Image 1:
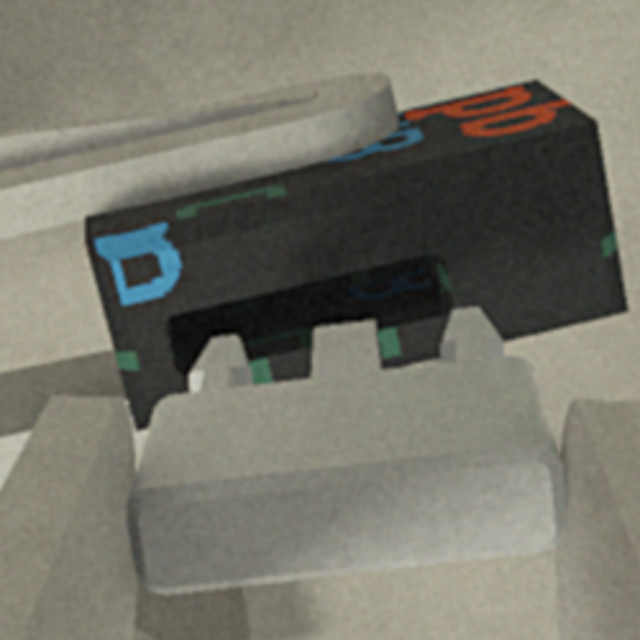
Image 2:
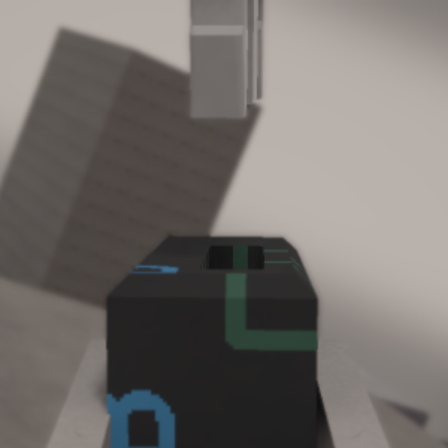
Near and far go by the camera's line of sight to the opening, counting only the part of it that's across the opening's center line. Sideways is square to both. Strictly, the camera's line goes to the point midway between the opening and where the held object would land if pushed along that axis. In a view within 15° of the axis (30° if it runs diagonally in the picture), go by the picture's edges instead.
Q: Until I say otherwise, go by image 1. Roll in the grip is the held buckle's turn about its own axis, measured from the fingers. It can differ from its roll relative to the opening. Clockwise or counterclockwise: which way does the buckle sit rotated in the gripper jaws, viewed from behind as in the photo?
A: Counterclockwise

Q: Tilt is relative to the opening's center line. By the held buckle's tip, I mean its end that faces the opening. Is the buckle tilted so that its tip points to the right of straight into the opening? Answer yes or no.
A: yes

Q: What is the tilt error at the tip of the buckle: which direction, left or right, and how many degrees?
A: Right, 7°

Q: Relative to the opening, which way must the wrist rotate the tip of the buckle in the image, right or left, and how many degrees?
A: Left, 7 degrees

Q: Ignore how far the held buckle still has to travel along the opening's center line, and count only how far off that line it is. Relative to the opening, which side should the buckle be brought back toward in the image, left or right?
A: Left

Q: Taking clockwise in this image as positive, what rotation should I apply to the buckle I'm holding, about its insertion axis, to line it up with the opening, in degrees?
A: -5°
